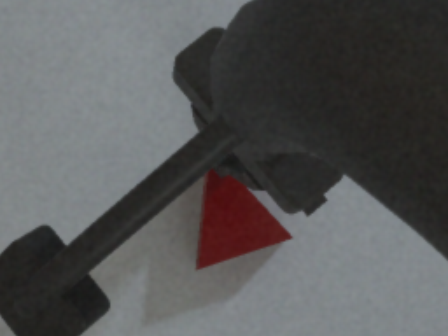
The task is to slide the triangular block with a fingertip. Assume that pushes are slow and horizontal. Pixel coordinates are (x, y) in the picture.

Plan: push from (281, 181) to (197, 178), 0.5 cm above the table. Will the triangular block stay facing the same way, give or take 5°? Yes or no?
No
